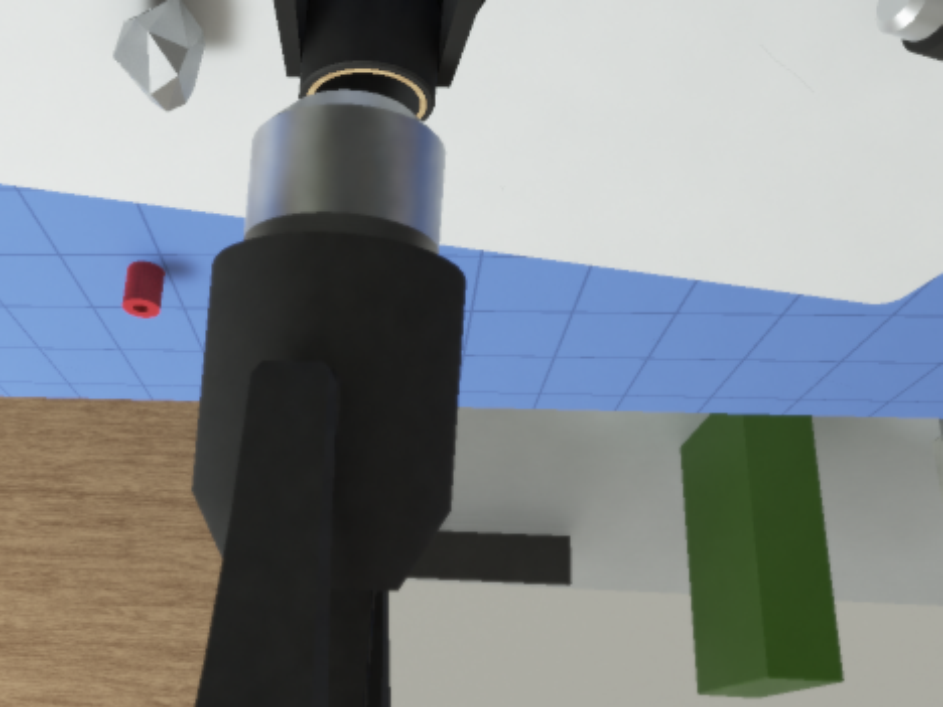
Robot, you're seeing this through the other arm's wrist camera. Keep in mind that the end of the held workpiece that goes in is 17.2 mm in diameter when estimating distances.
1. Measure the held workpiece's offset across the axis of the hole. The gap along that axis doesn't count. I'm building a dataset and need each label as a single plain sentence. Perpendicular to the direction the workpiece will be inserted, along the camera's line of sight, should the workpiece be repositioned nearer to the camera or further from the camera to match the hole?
It should be repositioned further from the camera.
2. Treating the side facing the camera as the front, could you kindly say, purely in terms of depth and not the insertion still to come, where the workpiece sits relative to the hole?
In front of it
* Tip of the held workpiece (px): [350, 126]
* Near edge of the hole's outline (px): [369, 72]
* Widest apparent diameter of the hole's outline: 108 px
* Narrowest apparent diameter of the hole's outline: 59 px
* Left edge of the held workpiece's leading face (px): [283, 121]
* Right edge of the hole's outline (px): [420, 107]
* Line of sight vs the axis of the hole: 60 deg
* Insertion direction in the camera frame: [0.09, -0.99, 0.11]
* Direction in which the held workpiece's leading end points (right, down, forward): [0.08, -0.99, 0.08]
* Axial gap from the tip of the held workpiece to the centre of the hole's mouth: 39 mm
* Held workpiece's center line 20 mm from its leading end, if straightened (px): [331, 343]
